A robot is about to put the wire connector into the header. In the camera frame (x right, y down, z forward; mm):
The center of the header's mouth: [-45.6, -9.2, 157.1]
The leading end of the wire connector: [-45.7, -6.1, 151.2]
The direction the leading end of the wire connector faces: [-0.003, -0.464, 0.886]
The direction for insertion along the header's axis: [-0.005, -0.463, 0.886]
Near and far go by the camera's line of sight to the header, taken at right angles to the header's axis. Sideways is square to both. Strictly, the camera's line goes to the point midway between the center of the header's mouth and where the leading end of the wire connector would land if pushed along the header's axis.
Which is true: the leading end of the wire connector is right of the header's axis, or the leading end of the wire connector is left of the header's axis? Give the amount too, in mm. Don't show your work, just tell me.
0 mm
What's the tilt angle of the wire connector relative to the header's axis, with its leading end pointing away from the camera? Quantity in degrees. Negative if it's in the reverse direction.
0
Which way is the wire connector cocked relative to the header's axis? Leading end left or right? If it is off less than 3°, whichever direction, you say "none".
none
